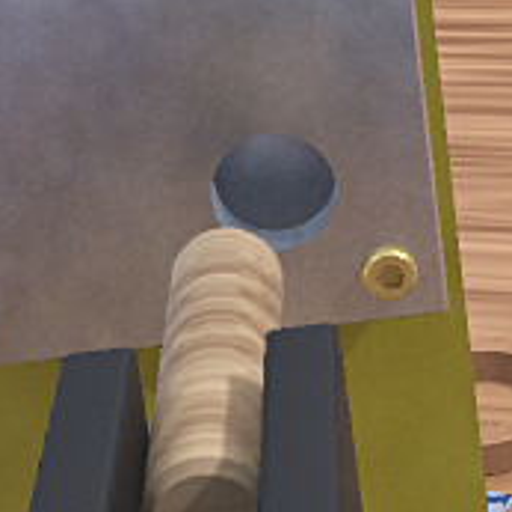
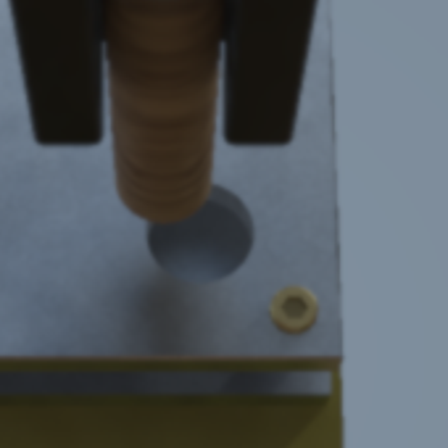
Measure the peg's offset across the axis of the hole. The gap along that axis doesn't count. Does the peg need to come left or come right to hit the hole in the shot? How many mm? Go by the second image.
Right, 4 mm
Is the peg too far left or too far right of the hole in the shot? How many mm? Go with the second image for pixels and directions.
Left, 4 mm
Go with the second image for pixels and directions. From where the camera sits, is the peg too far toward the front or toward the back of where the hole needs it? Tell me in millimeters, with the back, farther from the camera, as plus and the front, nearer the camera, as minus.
-1 mm
